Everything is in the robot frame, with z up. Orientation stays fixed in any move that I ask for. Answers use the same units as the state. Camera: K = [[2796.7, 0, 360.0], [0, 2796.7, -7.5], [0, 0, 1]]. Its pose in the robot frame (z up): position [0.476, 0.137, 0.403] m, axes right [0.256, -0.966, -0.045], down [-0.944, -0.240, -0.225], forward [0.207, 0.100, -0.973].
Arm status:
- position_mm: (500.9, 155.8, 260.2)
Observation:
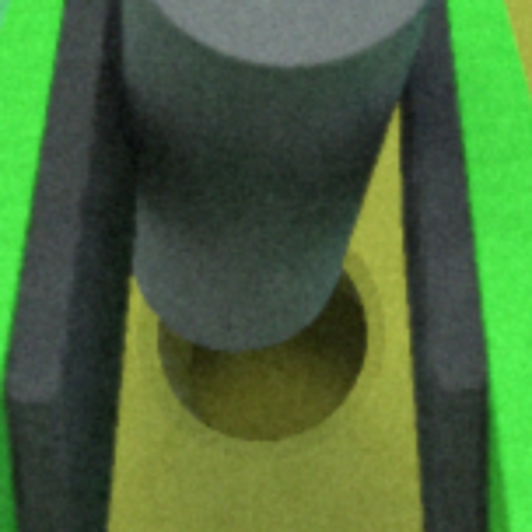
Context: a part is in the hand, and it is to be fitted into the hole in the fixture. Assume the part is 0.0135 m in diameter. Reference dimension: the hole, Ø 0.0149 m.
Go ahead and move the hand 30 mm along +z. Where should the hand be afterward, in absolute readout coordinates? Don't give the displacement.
(500.9, 155.8, 290.2)
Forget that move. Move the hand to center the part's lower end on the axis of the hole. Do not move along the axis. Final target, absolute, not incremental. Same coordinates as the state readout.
(497.7, 155.0, 260.2)
